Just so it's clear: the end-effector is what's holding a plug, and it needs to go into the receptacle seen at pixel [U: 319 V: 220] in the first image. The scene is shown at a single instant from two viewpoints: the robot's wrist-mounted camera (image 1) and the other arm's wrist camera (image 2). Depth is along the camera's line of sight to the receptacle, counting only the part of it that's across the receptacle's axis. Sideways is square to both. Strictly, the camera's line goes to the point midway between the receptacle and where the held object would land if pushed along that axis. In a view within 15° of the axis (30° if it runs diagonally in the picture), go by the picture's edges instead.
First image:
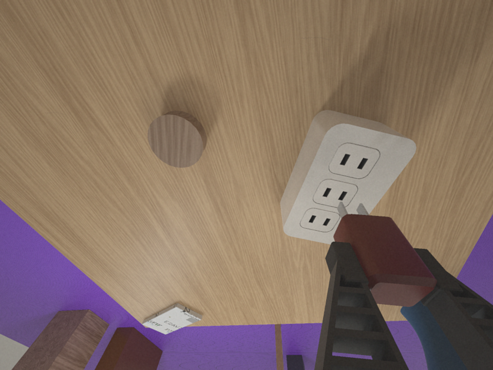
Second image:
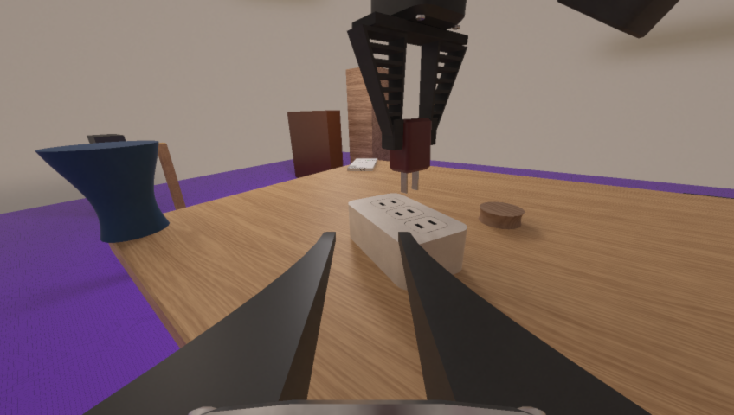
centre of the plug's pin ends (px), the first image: [349, 205]
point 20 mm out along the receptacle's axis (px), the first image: [325, 238]
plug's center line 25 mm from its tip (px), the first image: [364, 235]
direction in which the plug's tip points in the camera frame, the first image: [0.07, -0.59, 0.80]
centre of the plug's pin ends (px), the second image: [409, 191]
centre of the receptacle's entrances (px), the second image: [387, 202]
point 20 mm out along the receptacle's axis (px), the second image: [387, 183]
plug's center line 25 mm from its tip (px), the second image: [409, 161]
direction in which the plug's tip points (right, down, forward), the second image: [0.05, 0.95, 0.32]
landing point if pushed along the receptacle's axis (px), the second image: [408, 214]
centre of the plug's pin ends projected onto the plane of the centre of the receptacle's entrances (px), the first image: [338, 187]

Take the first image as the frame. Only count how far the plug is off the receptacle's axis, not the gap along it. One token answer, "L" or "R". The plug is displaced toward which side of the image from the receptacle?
R

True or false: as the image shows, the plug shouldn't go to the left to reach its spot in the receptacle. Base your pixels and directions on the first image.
False

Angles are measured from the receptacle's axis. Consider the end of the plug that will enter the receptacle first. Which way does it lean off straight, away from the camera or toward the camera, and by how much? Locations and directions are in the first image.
Toward the camera, 2°

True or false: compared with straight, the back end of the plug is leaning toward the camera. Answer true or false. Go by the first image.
false

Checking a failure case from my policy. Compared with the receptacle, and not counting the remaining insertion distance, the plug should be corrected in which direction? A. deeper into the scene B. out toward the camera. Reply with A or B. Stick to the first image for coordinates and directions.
A

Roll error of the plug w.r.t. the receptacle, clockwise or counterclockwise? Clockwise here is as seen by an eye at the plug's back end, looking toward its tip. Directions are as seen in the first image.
counterclockwise

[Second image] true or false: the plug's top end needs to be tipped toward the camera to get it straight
true

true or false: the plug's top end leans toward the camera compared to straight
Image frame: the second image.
false
